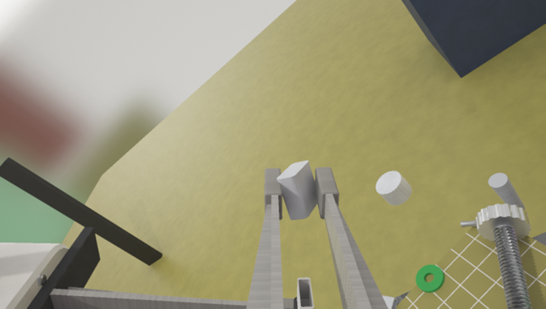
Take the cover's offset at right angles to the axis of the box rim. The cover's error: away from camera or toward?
Away from the camera.

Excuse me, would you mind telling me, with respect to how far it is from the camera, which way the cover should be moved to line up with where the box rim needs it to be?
Nearer the camera

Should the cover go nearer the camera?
Yes

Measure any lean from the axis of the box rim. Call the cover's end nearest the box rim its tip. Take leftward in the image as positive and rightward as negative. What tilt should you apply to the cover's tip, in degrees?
18.2°

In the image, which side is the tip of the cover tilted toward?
Right

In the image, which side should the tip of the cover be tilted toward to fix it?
Left

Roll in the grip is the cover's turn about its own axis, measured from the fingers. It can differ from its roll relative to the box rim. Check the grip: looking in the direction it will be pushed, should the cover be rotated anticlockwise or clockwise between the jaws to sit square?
It should be rotated anticlockwise between the jaws.

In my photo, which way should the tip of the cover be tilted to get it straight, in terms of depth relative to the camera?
Away from the camera

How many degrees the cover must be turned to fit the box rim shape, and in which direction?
22.4° counterclockwise

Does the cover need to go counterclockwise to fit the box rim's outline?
Yes

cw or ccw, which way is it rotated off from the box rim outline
cw
